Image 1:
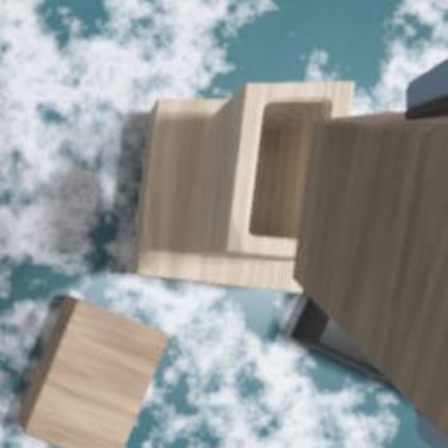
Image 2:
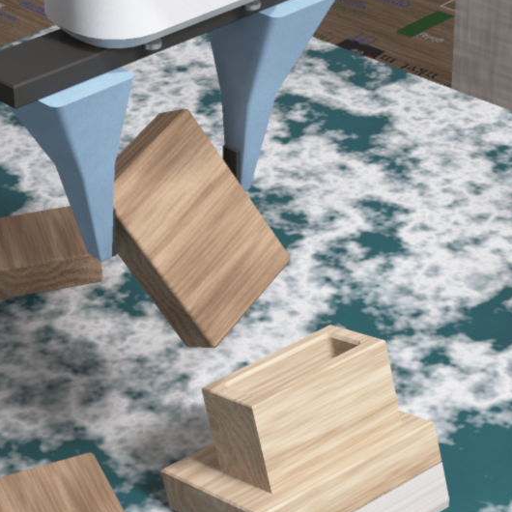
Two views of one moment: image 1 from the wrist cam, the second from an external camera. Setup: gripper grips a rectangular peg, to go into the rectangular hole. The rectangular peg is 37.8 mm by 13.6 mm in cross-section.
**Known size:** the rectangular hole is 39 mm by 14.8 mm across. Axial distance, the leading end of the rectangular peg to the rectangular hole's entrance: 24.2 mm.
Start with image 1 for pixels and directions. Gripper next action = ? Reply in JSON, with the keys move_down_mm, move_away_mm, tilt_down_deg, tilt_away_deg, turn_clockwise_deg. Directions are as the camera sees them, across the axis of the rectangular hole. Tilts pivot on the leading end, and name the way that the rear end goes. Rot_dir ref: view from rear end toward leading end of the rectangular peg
{"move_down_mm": -11.9, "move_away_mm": 5.5, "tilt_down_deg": -16, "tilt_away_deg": 14, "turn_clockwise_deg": 7}
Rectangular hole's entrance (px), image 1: [288, 169]
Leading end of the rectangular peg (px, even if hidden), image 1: [339, 202]
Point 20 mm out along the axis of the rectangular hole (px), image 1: [334, 150]
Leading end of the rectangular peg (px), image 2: [240, 303]
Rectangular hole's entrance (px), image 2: [293, 363]
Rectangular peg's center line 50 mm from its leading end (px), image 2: [142, 167]
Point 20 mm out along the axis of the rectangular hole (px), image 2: [279, 300]
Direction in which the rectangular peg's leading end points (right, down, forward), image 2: [0.55, 0.75, 0.37]
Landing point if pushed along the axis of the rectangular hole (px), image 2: [258, 381]
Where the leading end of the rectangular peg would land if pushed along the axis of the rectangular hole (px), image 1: [282, 215]
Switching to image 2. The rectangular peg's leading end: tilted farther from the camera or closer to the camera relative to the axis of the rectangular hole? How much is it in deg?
Farther, 7°
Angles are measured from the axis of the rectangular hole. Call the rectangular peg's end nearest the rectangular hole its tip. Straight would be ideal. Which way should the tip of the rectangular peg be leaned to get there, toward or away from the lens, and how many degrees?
Toward the lens, 7°
